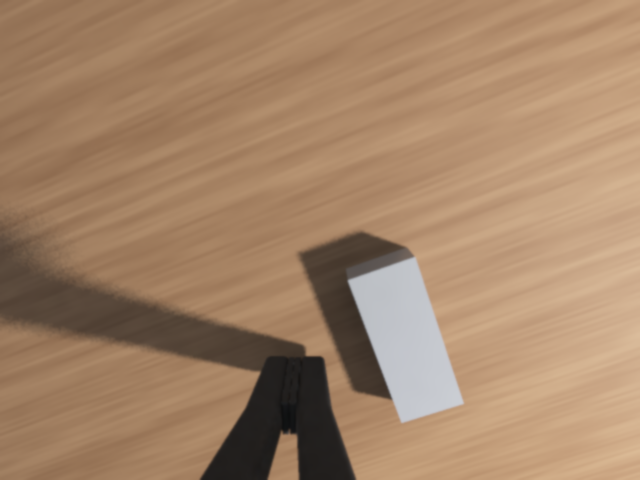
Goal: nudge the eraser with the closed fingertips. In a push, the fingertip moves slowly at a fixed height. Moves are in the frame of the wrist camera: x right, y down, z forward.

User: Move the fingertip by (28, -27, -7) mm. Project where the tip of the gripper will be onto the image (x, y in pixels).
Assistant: (387, 288)

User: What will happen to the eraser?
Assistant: It slides, and turns clockwise by about 35° (seen from above).

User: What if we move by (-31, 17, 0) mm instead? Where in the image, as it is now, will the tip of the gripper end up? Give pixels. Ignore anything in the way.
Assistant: (199, 422)
